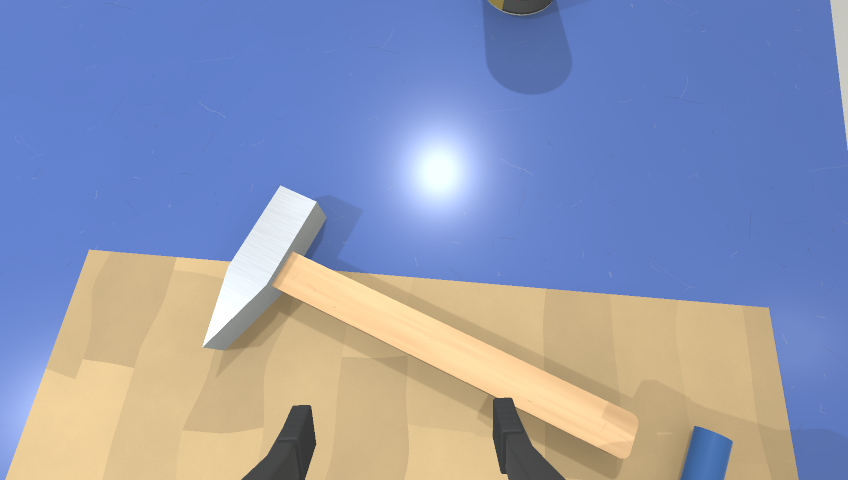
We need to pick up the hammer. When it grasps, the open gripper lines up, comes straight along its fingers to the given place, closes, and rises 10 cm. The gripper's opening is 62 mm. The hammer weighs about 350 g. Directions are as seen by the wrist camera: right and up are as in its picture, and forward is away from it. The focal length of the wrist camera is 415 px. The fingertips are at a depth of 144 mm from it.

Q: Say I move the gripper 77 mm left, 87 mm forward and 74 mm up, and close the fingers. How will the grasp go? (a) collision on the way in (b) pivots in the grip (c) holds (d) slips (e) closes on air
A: c

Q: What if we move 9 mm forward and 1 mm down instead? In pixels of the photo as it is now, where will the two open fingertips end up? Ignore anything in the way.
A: (320, 415) and (488, 409)

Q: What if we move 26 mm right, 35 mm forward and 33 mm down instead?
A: (395, 464) and (539, 459)
